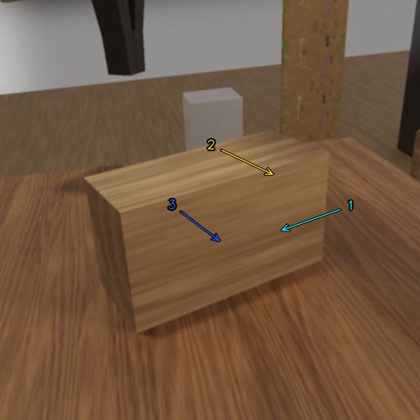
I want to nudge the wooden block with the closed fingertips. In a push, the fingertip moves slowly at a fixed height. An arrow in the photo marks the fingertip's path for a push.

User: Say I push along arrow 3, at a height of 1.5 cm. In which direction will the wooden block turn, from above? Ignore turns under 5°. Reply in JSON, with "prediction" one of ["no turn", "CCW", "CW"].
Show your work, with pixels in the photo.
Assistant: The push goes from (180, 211) to (219, 240).
In the photo, it goes mostly right.
The center of mass is at (209, 221). Projected to the push's height, it's at (211, 252).
The push's line passes above the center of mass.
Pushing right, above the center of mass, turns it clockwise.
Answer: {"prediction": "CW"}
